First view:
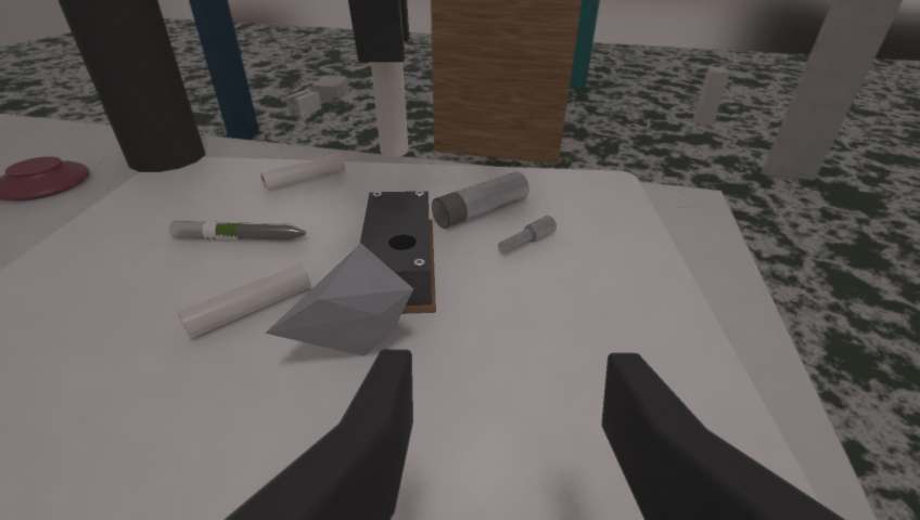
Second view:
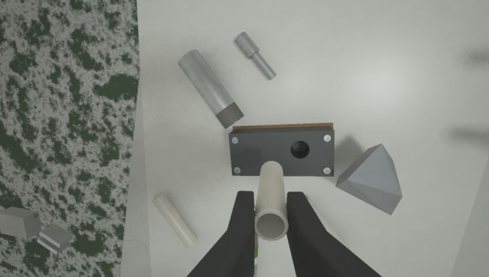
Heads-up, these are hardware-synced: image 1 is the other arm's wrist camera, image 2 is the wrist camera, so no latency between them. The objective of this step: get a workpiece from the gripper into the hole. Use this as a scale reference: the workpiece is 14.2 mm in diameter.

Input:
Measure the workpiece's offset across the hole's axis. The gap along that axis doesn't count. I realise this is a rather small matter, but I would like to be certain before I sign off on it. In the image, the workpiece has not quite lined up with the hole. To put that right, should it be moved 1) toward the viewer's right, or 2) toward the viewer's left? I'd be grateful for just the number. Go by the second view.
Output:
1
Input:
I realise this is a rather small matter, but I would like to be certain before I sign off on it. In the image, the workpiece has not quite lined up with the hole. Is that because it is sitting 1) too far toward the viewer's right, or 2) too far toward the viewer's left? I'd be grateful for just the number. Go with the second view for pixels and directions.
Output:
2
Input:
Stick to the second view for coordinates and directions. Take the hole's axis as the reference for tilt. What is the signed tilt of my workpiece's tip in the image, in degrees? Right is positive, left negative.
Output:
-5.1°
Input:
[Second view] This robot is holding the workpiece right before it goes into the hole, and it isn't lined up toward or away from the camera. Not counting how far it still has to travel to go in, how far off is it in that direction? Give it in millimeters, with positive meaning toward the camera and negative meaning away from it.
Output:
-4 mm
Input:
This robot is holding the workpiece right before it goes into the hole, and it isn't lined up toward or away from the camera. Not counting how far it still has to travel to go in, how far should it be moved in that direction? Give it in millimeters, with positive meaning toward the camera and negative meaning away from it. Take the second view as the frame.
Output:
+4 mm
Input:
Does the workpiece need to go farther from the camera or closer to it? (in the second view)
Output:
Closer to the camera, by 4 mm.
